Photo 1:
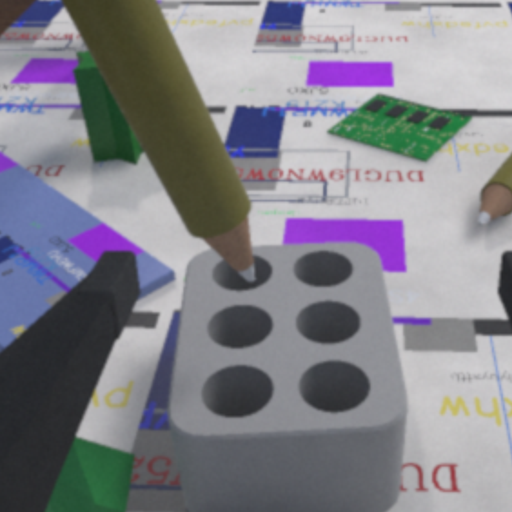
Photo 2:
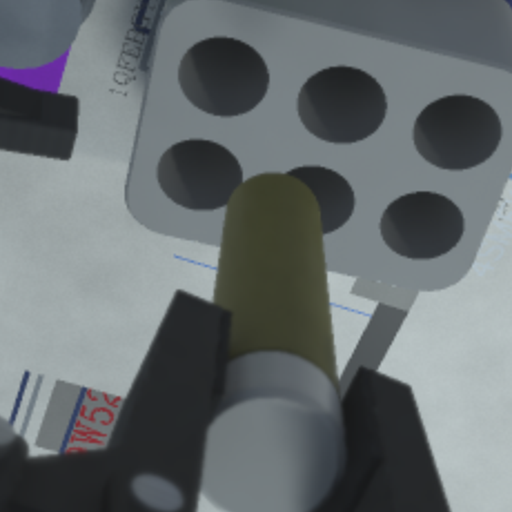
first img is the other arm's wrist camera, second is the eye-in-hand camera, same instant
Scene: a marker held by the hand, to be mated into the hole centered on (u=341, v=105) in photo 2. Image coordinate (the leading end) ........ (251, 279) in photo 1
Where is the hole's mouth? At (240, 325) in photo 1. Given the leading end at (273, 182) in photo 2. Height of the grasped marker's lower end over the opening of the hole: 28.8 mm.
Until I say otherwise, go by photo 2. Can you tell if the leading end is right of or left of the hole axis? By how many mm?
left, 13.9 mm
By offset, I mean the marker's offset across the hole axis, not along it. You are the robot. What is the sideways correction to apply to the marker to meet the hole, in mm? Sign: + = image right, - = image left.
+13.9 mm
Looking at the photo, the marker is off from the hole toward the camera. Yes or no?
No
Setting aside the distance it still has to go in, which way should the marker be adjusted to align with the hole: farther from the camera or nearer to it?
Nearer
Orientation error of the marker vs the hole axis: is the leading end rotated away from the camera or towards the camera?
away
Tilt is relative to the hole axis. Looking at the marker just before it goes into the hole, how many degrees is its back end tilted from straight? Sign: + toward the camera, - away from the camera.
+17°
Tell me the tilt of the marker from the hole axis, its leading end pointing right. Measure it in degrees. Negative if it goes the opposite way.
-3
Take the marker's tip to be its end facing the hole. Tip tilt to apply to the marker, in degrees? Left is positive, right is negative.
-3°
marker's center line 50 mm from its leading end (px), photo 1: (175, 129)
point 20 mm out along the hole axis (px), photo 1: (235, 276)
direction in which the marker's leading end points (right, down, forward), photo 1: [0.31, 0.72, 0.62]
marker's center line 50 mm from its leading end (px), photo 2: (271, 268)
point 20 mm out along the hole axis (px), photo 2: (340, 152)
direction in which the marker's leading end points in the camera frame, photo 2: [-0.05, -0.25, 0.97]
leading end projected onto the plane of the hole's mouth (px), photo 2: (281, 113)
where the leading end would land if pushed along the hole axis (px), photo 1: (258, 353)
